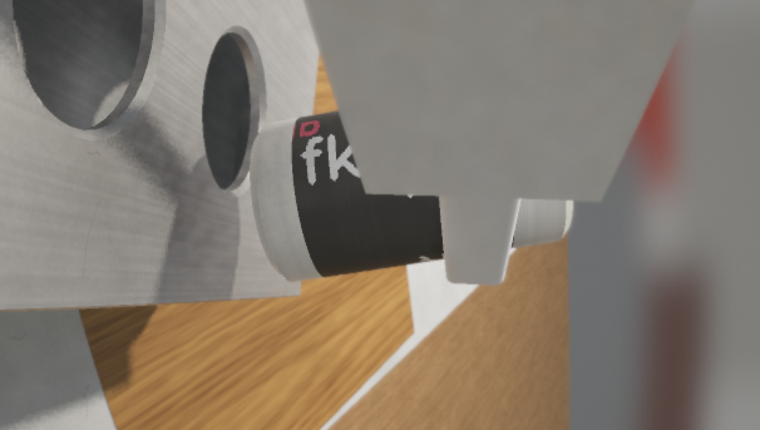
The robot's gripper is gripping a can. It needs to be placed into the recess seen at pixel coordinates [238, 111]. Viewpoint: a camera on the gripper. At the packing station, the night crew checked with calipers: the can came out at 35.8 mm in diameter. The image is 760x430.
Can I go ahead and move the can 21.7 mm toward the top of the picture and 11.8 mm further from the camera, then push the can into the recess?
Not yet. Swing the can's tail end 10.6 degrees toward the bottom of the picture and 3.8 degrees nearer to the camera, pivoting on its leading end. Then make that move, and guide it straight in.
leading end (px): (273, 204)
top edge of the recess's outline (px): (243, 33)
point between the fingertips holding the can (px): (477, 185)
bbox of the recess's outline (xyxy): [205, 31, 264, 191]
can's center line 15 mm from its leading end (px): (337, 193)
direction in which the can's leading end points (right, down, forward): [-0.99, 0.15, -0.04]
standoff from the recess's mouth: 13.9 mm
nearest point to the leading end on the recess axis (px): (291, 111)
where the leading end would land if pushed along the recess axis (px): (217, 202)
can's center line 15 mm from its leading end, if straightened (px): (337, 206)
